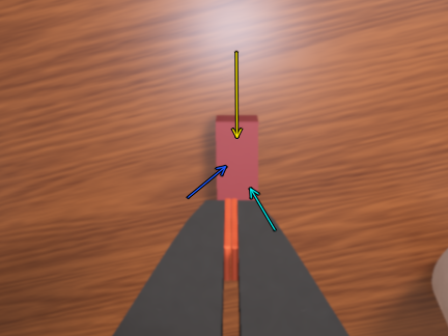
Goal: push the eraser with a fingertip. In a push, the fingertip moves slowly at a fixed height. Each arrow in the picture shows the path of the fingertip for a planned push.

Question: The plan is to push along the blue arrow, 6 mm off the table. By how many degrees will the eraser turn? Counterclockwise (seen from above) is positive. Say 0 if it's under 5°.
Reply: 0
